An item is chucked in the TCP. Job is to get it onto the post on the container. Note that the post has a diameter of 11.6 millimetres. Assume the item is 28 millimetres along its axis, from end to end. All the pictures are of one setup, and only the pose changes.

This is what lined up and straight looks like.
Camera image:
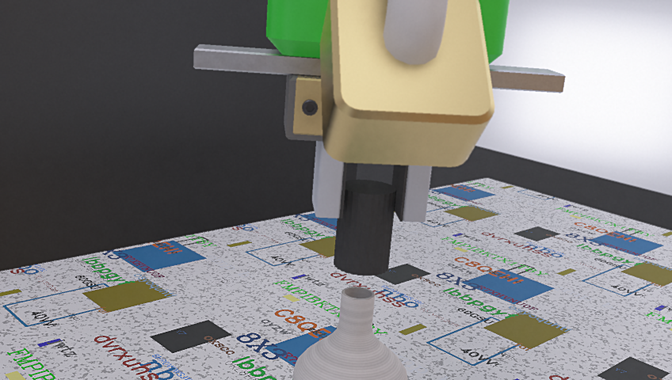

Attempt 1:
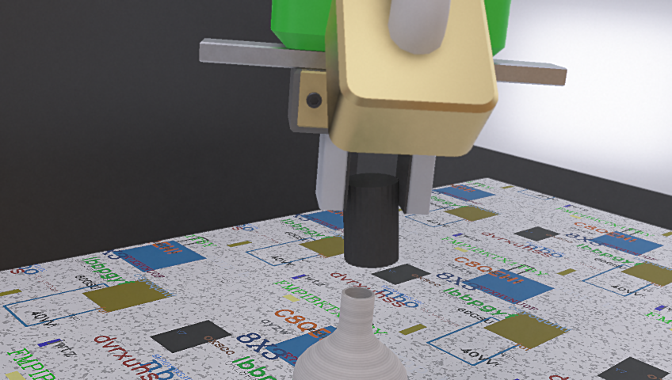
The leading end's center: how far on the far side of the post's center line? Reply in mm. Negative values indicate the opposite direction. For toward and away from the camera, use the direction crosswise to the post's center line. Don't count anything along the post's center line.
3
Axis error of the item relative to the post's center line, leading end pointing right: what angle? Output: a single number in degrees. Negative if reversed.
6
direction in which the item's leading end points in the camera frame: [0.02, 0.96, 0.28]

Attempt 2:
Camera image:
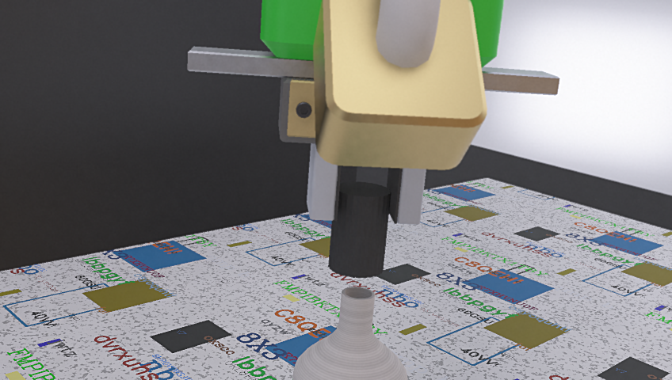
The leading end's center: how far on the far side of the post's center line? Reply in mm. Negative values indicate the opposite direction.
0
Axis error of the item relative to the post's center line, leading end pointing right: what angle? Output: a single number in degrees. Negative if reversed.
0
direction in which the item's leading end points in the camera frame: [-0.08, 0.96, 0.27]

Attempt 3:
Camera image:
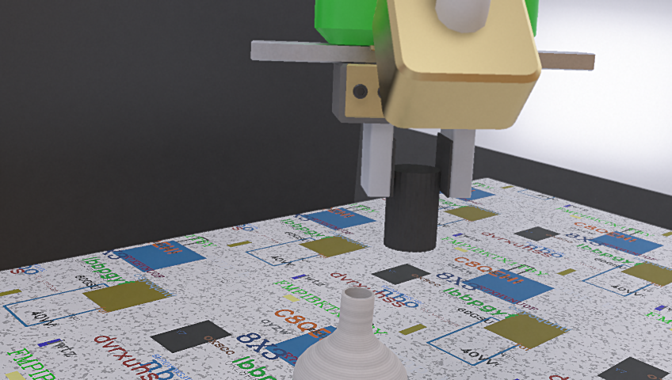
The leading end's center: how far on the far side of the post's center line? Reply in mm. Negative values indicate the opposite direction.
17
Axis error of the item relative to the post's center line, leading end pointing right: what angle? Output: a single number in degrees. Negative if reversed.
3
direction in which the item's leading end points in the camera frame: [-0.04, 0.98, 0.21]

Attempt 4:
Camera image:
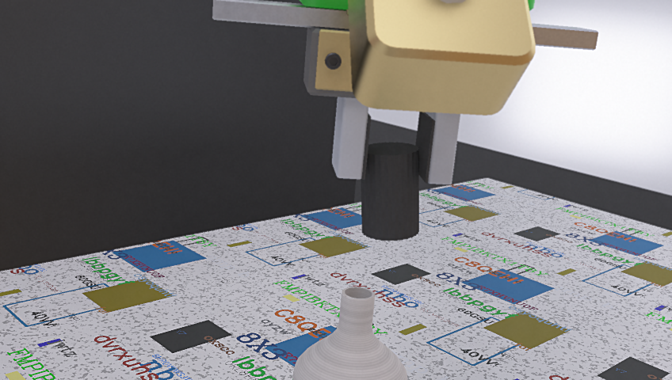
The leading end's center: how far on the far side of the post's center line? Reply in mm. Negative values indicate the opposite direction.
-5
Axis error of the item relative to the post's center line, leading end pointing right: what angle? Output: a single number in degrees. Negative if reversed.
6
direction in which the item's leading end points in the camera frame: [0.03, 0.96, 0.28]

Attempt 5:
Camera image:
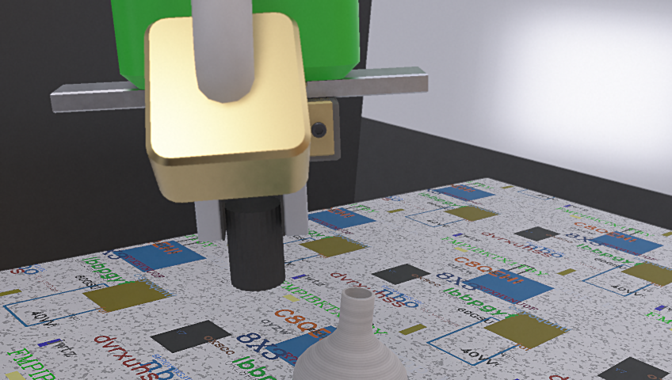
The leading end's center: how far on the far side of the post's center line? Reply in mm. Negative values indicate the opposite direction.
2
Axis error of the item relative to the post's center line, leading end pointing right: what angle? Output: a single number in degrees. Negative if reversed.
7
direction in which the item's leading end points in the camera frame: [0.04, 0.95, 0.32]

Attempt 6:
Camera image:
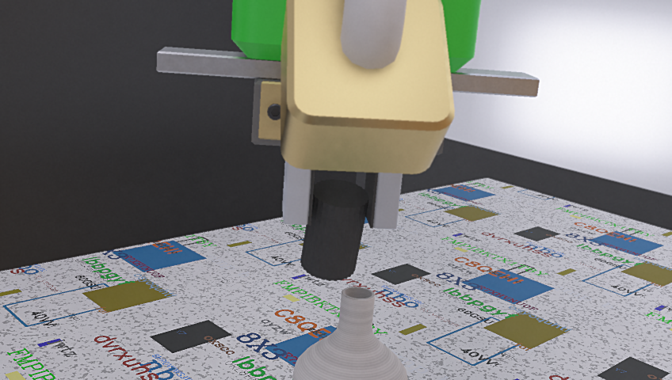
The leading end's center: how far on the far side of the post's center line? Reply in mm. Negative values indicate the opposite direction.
-2
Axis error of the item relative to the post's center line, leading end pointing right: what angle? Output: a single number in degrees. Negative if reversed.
-5
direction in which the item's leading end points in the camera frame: [-0.15, 0.87, 0.47]

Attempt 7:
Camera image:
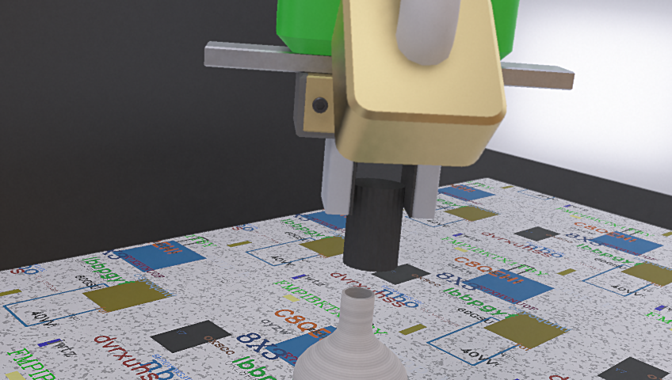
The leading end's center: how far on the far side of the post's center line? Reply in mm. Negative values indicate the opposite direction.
0
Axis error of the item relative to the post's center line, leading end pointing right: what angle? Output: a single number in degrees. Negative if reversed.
0
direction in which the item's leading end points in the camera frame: [-0.08, 0.98, 0.20]
